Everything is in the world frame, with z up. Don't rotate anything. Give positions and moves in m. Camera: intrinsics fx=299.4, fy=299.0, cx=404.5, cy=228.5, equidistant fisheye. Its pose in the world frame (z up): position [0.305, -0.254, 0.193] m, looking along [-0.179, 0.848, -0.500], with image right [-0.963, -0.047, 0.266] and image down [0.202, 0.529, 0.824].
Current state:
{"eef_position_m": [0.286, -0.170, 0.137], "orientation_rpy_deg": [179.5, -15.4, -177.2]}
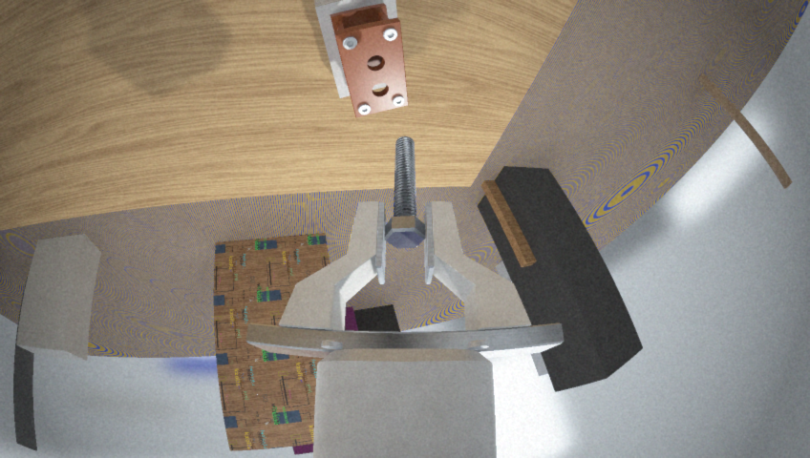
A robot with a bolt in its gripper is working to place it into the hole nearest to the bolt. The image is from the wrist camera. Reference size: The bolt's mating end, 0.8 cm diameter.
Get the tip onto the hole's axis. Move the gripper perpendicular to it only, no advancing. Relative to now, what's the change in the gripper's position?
[0.002, -0.002, 0.000]
